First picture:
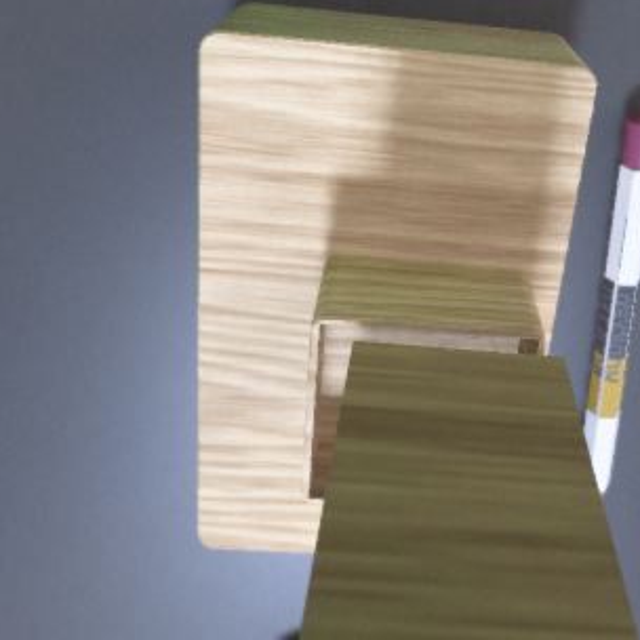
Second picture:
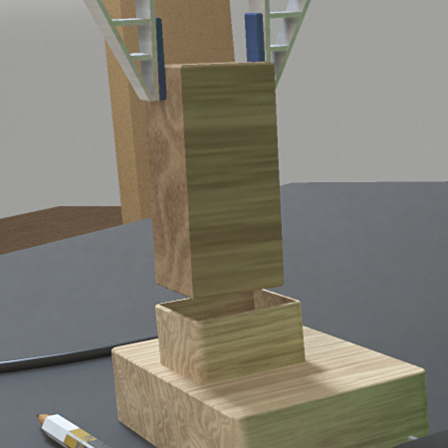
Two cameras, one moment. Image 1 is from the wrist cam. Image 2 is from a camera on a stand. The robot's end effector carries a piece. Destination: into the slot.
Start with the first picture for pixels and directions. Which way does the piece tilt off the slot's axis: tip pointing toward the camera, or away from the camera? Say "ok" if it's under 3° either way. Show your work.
If it were straight, the piece would be seen about 41° from end-on
It's seen about 40° from end-on
Its back end leans 41 - 40 = 1° toward the camera, so its tip points away from the camera
So: ok
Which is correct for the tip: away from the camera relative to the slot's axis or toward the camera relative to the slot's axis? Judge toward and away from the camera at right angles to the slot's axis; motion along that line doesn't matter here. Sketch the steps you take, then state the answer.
The first picture: tip at [448, 432], slot at [419, 422]
The second picture: tip at [219, 285], slot at [227, 302]
Let g be the gap along the axis, d the offset away from the first picture's camera, and s the offset to the right in the first picture
s ≈ 4.2 mm
In the first picture it looks 1.5 mm out along the axis: 0.64 g + 0.76 d - 0.02 s = 1.5
In the second picture it looks 5.4 mm out along the axis: 0.98 g + 0.18 d - 0.1 s = 5.4
Solving: g = 6.6 mm, d = -3.5 mm
So: Toward
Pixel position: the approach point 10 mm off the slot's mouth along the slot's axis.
[420, 470]
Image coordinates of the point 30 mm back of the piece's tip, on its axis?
[452, 622]
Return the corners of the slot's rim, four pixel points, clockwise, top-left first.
[319, 324], [539, 339], [509, 509], [308, 498]
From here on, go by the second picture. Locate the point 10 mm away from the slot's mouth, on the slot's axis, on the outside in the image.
[224, 271]
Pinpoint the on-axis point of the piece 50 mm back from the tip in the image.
[210, 122]
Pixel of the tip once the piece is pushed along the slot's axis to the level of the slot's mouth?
[221, 306]
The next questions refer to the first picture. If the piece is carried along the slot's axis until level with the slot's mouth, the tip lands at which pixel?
[446, 402]
